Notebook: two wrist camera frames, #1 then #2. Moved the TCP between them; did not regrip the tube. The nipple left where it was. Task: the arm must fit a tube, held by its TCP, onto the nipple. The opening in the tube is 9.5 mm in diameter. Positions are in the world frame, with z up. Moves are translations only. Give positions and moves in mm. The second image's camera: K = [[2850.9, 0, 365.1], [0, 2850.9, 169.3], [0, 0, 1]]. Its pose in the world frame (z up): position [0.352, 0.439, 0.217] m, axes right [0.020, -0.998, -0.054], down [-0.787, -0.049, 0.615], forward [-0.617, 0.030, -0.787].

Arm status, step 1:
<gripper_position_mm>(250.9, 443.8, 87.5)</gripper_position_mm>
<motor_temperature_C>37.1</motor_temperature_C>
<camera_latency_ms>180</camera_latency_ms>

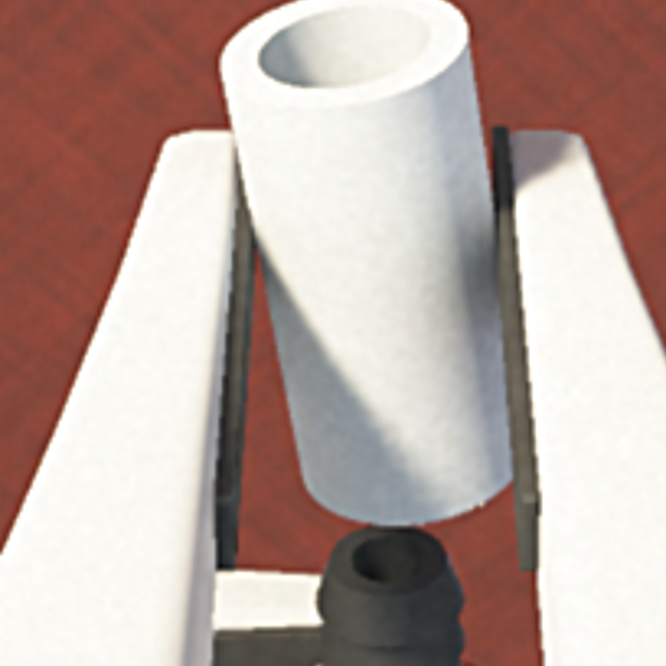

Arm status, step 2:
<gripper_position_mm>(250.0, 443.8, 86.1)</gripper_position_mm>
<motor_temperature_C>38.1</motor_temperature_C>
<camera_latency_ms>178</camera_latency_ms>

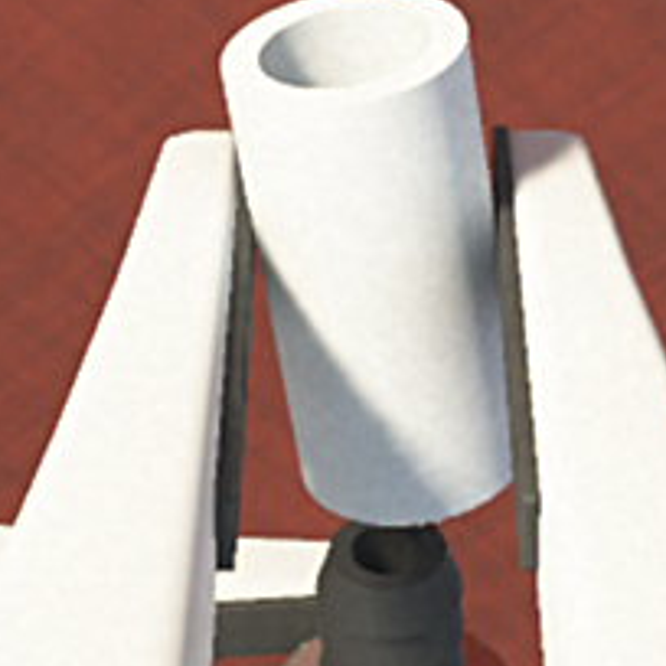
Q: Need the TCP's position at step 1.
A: (250.9, 443.8, 87.5)

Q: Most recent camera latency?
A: 178 ms

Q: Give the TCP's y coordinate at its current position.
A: 443.8 mm
